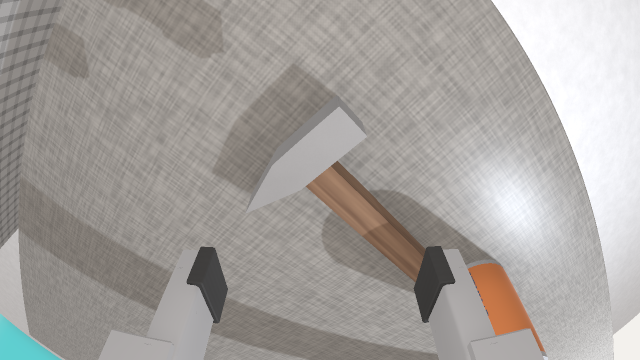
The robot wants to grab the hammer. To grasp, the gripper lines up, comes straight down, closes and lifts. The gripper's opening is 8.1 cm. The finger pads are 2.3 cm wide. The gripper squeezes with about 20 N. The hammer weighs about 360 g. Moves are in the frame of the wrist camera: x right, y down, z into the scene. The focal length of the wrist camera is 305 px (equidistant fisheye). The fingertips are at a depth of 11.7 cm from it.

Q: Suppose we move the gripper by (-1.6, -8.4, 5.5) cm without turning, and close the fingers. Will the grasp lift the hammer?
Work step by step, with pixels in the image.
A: Open fingertips: (226, 100) and (363, 98)
Their height above the table: 0.7 cm
Way in: clear.
The fingers overlap it by 1.7 cm from their tips.
They meet a corner or a slope.
That's too steep for friction to hold.
Answer: No

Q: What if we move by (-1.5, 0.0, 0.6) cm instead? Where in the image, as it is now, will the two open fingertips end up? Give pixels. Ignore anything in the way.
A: (195, 263) and (381, 266)

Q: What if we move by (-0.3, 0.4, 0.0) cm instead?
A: (215, 278) and (410, 279)

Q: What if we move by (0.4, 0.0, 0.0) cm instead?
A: (232, 270) and (429, 268)

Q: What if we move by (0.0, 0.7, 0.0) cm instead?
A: (223, 285) and (418, 285)

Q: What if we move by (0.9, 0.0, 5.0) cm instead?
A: (264, 245) and (406, 243)

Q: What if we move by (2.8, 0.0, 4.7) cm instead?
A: (298, 246) and (439, 243)
